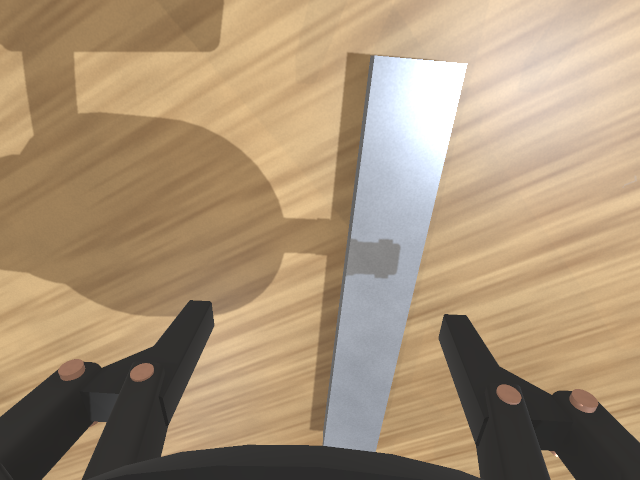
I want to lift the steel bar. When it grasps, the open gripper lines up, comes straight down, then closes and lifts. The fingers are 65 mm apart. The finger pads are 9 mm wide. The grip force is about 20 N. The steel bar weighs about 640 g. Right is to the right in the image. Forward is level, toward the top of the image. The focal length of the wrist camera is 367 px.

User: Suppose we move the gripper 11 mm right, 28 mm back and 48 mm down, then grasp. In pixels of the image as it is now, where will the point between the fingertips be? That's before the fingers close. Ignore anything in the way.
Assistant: (353, 300)

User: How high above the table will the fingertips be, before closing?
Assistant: 6 mm

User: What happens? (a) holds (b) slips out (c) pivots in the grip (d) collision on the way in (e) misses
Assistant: a
